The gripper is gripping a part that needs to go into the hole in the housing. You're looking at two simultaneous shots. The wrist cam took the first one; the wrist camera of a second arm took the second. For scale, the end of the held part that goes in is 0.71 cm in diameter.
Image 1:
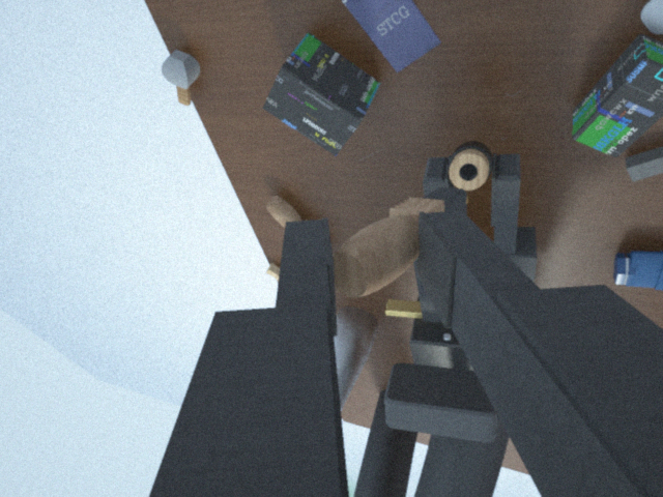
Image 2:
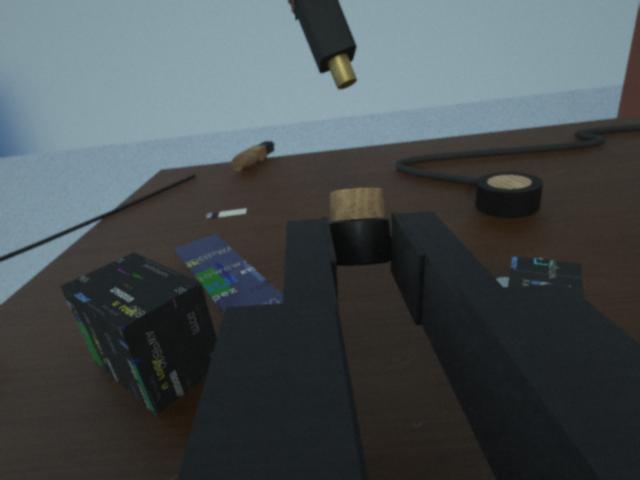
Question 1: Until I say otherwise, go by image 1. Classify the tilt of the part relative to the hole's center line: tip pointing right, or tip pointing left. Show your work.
Tip at (460, 198)
50 mm back along its center line: (397, 240)
If it were straight, that would be at (445, 246)
The difference has a component of 49.3 px left
At about 3.19 px/mm, that's 49.3 / 3.19 = 15.5 mm
Its rear end leans asin(15.5 / 50) = 18° that way, so its tip points right
So: right
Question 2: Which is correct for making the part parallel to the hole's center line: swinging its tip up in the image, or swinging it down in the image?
down
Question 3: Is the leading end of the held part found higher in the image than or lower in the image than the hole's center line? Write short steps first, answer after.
Tip at (460, 198), hole at (468, 172)
Gap along the axis ≈ 34.6 mm
Pushed straight in, it lands at (466, 176)
Its miss has a component of 4.3 px down in the image
Scale that way ≈ 2.08 px/mm
Offset = 4.3 / 2.08 = 2.1 mm
So: lower
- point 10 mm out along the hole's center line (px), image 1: (466, 177)
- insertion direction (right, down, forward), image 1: [0.34, -0.40, 0.85]
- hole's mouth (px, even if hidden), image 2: (355, 191)
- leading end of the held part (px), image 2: (347, 84)
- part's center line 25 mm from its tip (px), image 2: (318, 12)
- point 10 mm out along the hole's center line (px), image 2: (353, 160)
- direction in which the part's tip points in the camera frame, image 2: [0.37, 0.93, 0.02]
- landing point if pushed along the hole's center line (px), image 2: (354, 190)
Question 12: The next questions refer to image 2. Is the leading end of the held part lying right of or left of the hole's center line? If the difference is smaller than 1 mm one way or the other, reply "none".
none
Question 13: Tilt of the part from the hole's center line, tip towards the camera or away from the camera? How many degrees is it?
away, 2°
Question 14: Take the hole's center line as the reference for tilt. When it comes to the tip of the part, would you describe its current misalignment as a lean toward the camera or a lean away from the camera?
Away
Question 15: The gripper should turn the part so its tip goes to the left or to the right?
So the tip goes to the left.
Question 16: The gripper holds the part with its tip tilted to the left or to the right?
The tip is tilted to the right.
